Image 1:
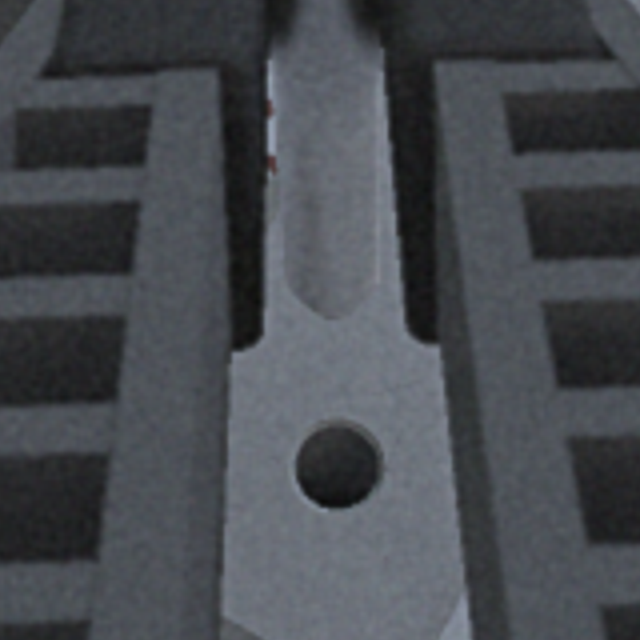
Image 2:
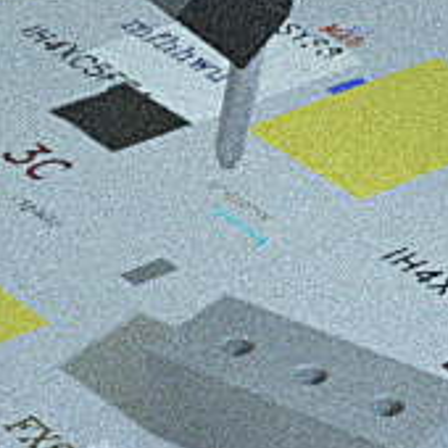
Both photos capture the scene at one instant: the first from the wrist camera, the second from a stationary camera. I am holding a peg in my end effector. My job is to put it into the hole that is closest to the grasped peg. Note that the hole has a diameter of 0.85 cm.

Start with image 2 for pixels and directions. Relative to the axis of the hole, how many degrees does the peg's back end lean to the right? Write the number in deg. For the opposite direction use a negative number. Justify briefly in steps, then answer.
Tip at (226, 165)
20 mm back along its center line: (240, 93)
If it were straight, that would be at (223, 91)
The difference has a component of 16.5 px to the right
At about 4.15 px/mm, that's 16.5 / 4.15 = 4.0 mm
Its back end leans asin(4.0 / 20) = 12° that way, so its tip points to the left
Answer: 12
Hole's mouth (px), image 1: (336, 466)
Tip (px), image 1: (333, 299)
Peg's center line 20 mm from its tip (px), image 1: (328, 159)
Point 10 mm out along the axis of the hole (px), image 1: (336, 437)
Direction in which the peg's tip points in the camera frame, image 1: [0.03, 0.66, 0.75]
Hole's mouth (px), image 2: (236, 345)
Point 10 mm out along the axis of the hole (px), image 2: (235, 312)
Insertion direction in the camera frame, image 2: [-0.01, 0.80, 0.60]
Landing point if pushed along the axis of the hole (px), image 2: (232, 345)
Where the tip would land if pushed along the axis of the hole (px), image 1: (336, 475)
